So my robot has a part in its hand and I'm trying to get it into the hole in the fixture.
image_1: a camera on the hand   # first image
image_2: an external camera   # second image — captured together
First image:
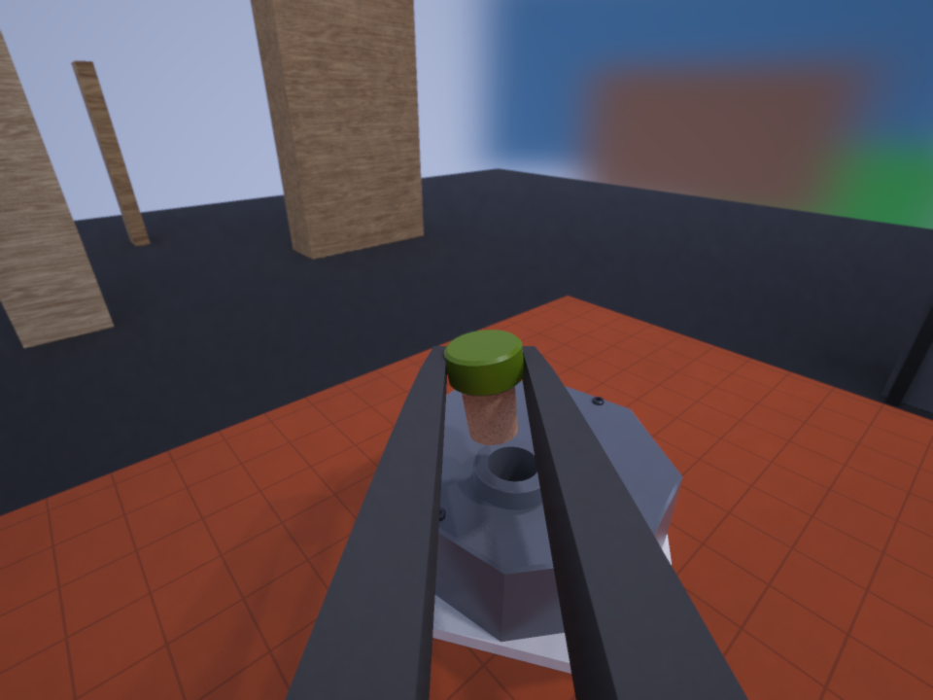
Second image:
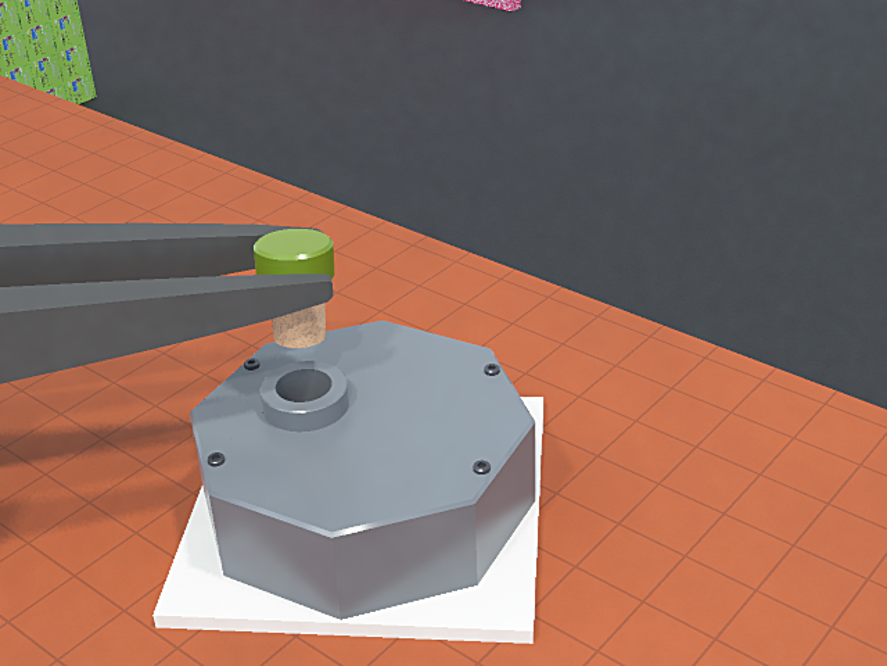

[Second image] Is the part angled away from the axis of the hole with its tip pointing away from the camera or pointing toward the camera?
Toward
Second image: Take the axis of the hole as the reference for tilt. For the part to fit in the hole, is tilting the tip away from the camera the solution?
Yes
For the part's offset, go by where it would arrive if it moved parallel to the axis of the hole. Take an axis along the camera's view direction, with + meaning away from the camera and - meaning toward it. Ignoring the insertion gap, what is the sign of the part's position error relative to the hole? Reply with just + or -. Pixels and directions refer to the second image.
+
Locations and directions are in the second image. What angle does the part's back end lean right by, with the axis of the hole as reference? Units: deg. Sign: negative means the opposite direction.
3
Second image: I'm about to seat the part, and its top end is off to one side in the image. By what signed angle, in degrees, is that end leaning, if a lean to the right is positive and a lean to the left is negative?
3°
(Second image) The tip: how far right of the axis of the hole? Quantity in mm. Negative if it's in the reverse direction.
1
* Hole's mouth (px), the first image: (513, 463)
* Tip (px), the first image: (493, 430)
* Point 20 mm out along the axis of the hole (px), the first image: (516, 413)
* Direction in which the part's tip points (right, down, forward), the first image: [0.13, 0.89, 0.43]
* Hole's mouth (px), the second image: (303, 385)
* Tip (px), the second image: (299, 336)
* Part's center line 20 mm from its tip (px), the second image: (295, 274)
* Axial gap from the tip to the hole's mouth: 13 mm
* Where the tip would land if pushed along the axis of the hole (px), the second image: (304, 372)
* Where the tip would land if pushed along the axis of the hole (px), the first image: (492, 462)
